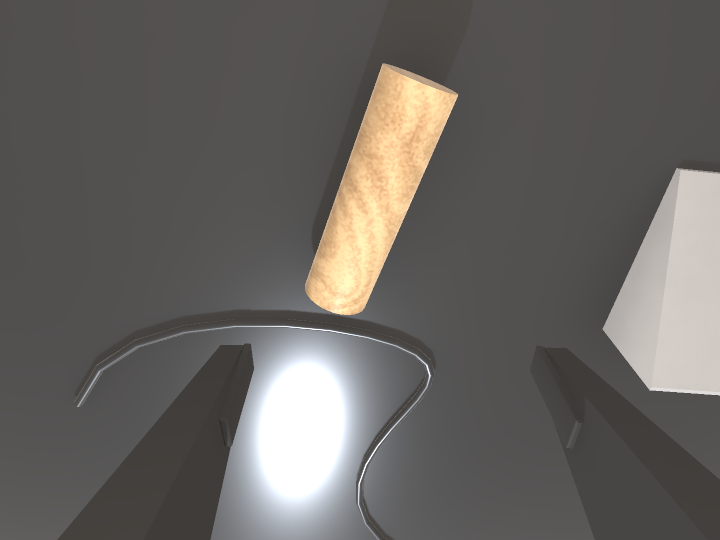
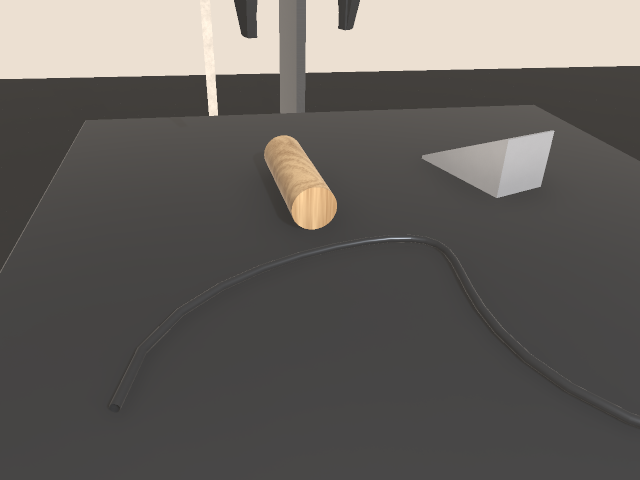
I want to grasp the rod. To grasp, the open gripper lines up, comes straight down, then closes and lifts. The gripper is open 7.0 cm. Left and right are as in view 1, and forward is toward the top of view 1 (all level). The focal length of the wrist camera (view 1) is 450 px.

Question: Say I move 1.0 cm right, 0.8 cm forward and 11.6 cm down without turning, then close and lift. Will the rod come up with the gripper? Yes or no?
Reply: Yes

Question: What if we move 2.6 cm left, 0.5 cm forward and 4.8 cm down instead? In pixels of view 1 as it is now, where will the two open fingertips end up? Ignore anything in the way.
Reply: (203, 250) and (411, 252)

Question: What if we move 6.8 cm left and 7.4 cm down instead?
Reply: (116, 231) and (295, 233)

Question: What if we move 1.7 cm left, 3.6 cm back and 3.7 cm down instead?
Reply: (239, 365) and (432, 366)

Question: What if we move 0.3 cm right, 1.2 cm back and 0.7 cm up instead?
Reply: (266, 411) and (545, 413)

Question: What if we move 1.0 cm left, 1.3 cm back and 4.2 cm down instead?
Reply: (253, 303) and (456, 305)

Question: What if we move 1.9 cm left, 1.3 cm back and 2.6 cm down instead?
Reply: (214, 333) and (436, 335)

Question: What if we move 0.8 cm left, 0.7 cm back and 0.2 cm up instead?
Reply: (223, 382) and (497, 384)

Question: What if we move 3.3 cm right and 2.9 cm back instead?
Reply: (383, 435) and (630, 436)
